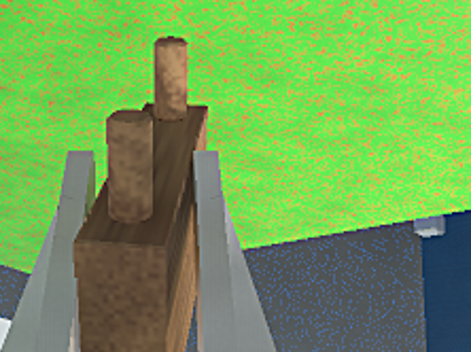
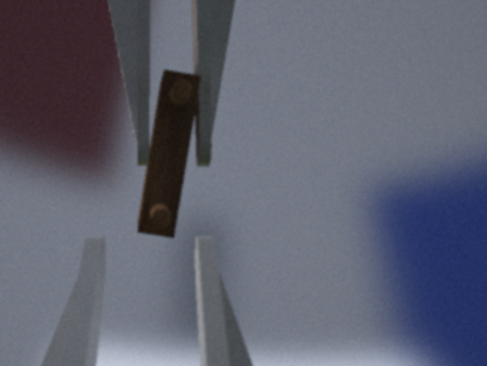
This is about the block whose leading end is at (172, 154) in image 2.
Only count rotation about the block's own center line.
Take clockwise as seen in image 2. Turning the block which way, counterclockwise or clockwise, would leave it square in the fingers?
Counterclockwise
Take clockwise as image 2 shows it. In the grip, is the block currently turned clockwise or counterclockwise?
Clockwise
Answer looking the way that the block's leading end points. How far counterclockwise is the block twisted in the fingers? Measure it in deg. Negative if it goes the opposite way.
9
